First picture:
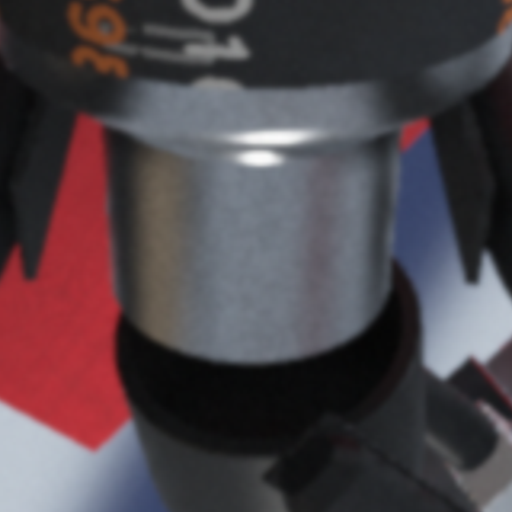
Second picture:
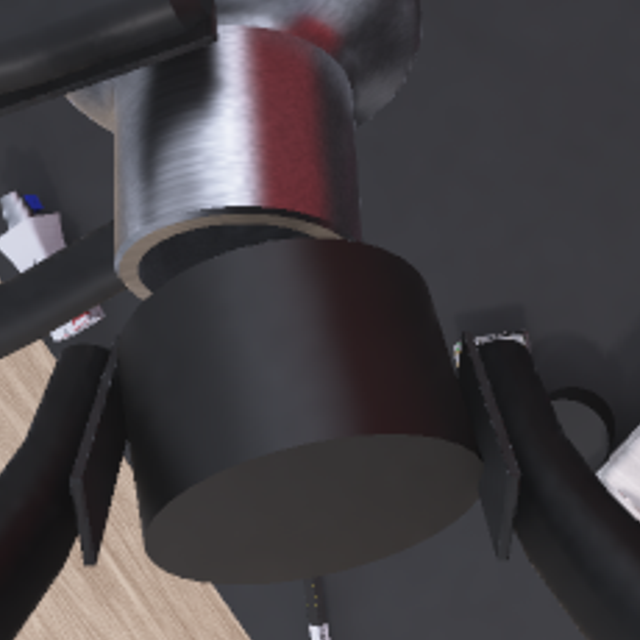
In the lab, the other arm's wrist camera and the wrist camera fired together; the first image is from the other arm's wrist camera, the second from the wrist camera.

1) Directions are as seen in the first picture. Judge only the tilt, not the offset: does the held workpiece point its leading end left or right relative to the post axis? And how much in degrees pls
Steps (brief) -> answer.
Leading end at [265, 322]
10 mm back along its center line: [276, 381]
If it were straight, that would be at [264, 396]
The difference has a component of 12.1 px right
At about 9.33 px/mm, that's 12.1 / 9.33 = 1.3 mm
Its back end leans asin(1.3 / 10) = 7° that way, so its leading end points left
So: 7° left
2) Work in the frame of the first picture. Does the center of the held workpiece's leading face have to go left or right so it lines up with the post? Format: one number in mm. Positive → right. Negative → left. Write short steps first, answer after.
Leading end at [265, 322], post at [250, 275]
Gap along the axis ≈ 9.0 mm
Pushed straight on, it lands at [267, 250]
Its miss has a component of 17.1 px right
Scale that way ≈ 10.41 px/mm
Offset = 17.1 / 10.41 = 1.6 mm
So: -1.6
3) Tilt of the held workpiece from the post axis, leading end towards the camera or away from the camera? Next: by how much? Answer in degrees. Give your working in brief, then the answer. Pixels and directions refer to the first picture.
Leading end at [265, 322]
10 mm back along its center line: [276, 381]
If it were straight, that would be at [264, 396]
The difference has a component of 13.3 px away from the camera
At about 6.3 px/mm, that's 13.3 / 6.3 = 2.1 mm
Its back end leans asin(2.1 / 10) = 12° that way, so its leading end points towards the camera
So: 12° towards
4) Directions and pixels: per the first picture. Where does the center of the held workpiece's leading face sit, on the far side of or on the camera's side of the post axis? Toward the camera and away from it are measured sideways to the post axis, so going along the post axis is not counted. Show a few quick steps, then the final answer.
The first picture: leading end at [265, 322], post at [250, 275]
The second picture: leading end at [276, 340], post at [240, 272]
Let g be the gap along the axis, d the offset away from the first picture's camera, and s the offset to the right in the first picture
s ≈ 1.6 mm
In the first picture it looks 4.7 mm out along the axis: 0.81 g - 0.59 d + 0.01 s = 4.7
In the second picture it looks 3.3 mm across the axis (right is positive): 0.92 d - 0.39 s = 3.3
Solving: g = 8.9 mm, d = 4.3 mm
So: Far side
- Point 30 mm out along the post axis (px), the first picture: [246, 500]
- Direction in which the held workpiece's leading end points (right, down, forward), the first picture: [-0.12, -0.72, -0.68]
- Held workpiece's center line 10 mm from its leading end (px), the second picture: [296, 427]
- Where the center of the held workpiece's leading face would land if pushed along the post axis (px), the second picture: [272, 258]
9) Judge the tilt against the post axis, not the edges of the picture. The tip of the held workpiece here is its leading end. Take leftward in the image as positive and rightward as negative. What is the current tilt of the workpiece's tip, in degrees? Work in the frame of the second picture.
8°
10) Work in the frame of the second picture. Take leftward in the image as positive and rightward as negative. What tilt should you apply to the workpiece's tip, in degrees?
-8°
